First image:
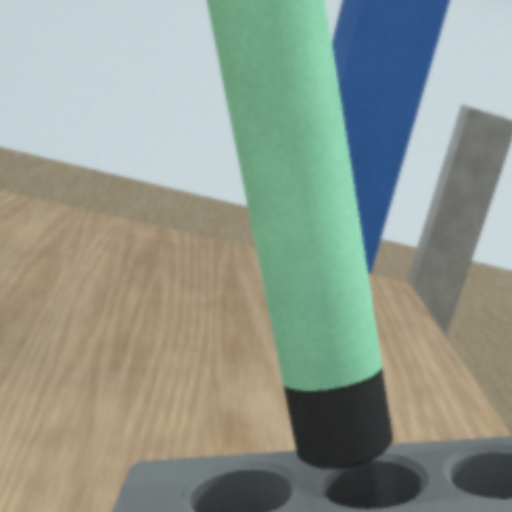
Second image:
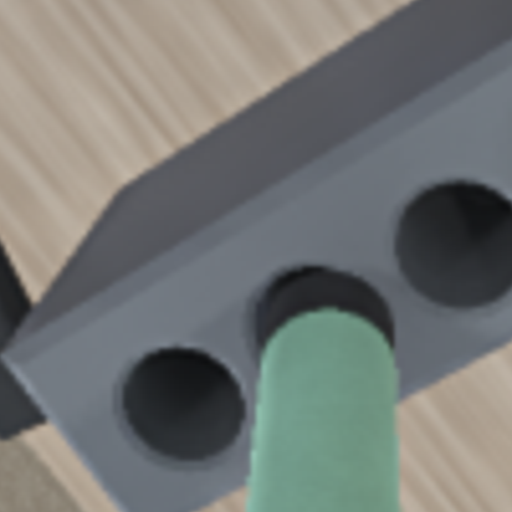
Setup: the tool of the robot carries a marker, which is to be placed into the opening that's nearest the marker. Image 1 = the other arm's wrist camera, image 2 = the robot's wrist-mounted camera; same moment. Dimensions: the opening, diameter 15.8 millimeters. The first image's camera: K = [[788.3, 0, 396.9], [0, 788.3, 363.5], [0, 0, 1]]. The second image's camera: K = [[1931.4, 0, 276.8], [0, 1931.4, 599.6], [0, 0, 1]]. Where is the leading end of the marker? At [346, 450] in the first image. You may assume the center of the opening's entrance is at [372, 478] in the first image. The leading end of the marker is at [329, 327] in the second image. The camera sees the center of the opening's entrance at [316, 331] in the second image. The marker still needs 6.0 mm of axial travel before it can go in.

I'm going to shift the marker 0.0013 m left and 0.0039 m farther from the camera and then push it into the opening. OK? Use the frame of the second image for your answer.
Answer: No. Swing the marker's rear end 7.2° left and 3.0° farther from the camera, pivoting on its leading end. Then make that move, and slide it straight in.
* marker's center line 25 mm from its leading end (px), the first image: [317, 291]
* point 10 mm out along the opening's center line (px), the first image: [370, 421]
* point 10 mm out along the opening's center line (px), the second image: [302, 366]
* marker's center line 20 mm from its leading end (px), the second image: [327, 401]
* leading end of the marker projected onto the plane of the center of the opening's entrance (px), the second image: [337, 307]
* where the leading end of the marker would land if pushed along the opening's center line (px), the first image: [347, 484]

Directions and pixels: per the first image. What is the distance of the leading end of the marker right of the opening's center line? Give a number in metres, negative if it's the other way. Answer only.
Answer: -0.0039
